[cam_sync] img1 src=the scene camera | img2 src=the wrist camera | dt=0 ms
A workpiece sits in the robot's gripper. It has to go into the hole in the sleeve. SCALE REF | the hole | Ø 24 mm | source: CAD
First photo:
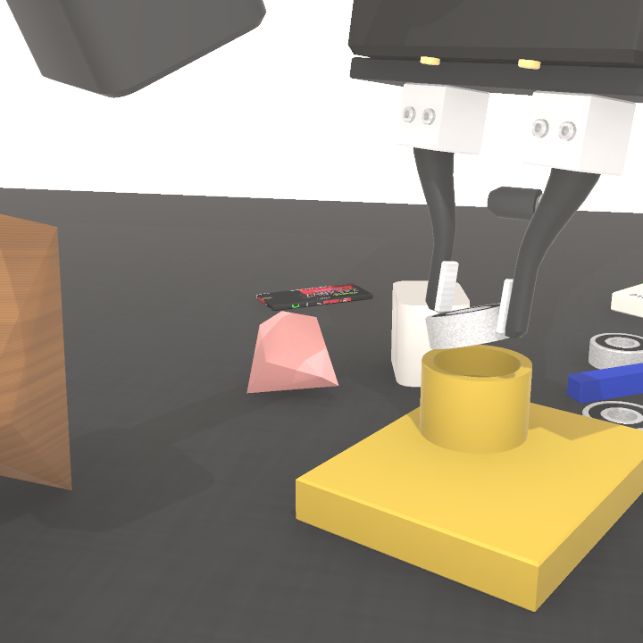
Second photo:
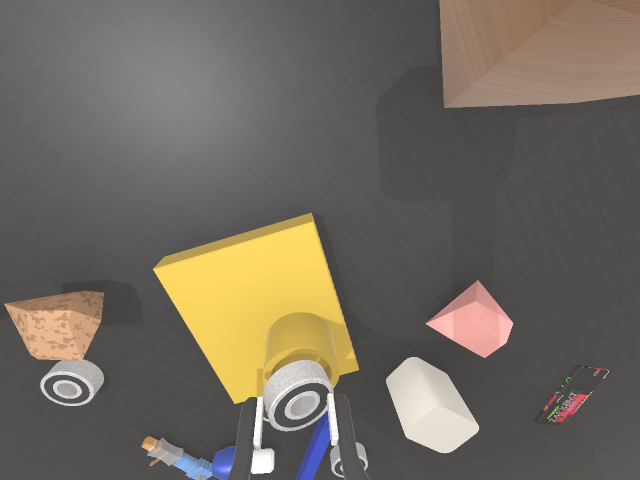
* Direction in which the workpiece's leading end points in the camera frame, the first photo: [0.18, 0.98, 0.04]
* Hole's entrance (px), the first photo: [476, 361]
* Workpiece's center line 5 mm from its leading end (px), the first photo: [470, 322]
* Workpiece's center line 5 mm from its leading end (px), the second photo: [299, 397]
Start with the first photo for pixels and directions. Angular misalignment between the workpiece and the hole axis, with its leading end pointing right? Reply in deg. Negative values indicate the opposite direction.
13
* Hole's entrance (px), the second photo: [301, 376]
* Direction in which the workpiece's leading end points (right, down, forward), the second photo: [-0.38, -0.38, 0.85]
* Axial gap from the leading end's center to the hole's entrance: 7.6 mm
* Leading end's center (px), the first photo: [473, 340]
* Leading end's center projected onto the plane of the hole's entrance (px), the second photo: [294, 368]
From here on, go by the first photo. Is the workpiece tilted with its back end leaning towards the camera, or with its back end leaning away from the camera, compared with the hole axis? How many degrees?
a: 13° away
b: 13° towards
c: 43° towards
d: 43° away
a
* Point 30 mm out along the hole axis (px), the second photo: [304, 461]
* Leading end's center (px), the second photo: [294, 385]
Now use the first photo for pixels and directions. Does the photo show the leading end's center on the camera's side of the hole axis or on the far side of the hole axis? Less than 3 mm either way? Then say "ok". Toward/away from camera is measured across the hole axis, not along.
Camera's side
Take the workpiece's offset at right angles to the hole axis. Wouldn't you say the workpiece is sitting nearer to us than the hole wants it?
Yes
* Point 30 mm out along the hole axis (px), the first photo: [482, 255]
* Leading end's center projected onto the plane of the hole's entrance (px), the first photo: [472, 367]
